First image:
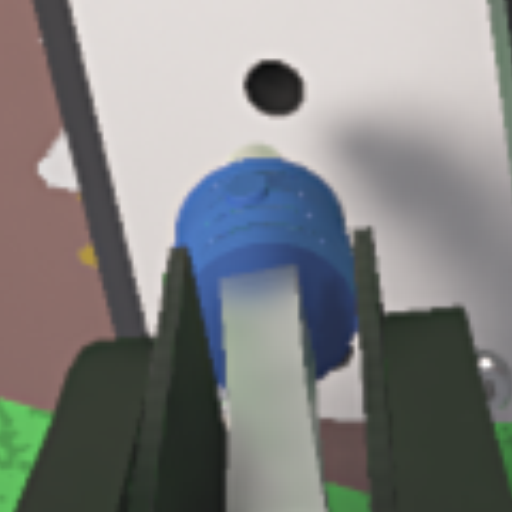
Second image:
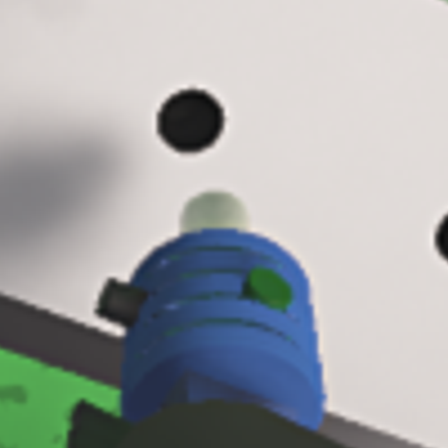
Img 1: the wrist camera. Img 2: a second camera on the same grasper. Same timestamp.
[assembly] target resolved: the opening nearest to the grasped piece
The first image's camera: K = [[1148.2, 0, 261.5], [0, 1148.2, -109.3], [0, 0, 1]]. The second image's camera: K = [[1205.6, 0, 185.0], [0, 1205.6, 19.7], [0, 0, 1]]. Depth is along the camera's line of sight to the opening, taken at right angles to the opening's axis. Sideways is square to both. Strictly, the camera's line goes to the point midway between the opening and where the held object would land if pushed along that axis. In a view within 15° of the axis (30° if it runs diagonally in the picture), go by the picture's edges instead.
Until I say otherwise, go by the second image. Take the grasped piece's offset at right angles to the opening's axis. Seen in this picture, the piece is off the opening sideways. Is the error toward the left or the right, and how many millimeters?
Toward the left, 1 mm

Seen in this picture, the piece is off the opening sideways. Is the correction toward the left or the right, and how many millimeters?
Toward the right, 1 mm

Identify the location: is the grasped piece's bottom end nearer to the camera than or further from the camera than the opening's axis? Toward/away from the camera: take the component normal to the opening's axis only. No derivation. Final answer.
Further

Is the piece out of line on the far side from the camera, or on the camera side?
On the far side from the camera, 2 mm.

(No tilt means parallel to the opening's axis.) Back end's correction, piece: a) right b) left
a

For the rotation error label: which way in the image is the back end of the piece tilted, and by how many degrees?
Left, 13°

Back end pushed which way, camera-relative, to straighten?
Toward the camera.

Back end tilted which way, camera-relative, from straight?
Away from the camera.
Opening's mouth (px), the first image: (274, 88)
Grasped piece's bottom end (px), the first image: (255, 170)
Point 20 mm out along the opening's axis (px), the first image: (214, 204)
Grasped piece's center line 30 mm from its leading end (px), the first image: (277, 444)
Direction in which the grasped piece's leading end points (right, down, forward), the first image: [-0.05, -0.27, 0.96]
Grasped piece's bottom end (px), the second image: (214, 217)
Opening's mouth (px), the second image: (190, 121)
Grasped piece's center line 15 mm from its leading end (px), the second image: (221, 365)
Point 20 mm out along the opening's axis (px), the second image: (235, 213)
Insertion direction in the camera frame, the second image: [-0.15, -0.24, 0.96]
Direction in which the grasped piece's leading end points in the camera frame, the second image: [0.00, -0.48, 0.88]
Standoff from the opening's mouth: 16 mm
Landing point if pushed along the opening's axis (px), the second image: (182, 145)
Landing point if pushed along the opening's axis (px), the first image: (296, 84)
